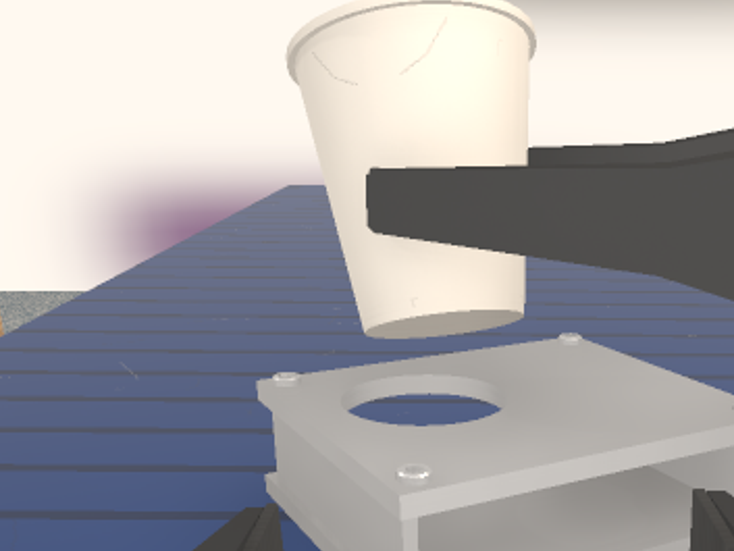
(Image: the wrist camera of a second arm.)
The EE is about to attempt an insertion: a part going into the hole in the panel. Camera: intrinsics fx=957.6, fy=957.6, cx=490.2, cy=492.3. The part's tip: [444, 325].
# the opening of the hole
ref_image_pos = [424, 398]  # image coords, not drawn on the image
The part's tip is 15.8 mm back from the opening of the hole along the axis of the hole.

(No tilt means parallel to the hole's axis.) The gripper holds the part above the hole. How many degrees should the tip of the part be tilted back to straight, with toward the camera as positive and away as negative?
-21°
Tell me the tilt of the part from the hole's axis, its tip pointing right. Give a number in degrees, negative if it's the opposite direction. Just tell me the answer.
6
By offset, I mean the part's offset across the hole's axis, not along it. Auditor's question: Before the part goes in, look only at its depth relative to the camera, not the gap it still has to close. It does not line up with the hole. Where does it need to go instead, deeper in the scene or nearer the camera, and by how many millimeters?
Nearer the camera, 2.4 mm
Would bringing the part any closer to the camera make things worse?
No
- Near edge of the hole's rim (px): [424, 425]
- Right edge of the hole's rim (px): [508, 397]
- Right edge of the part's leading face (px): [523, 316]
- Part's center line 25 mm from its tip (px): [430, 209]
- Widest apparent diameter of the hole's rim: 168 px
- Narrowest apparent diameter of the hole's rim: 51 px
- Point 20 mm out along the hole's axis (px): [423, 308]
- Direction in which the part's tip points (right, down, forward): [0.12, 0.99, 0.04]
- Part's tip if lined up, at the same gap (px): [423, 327]
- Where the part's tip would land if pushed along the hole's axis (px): [445, 394]
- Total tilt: 22 degrees
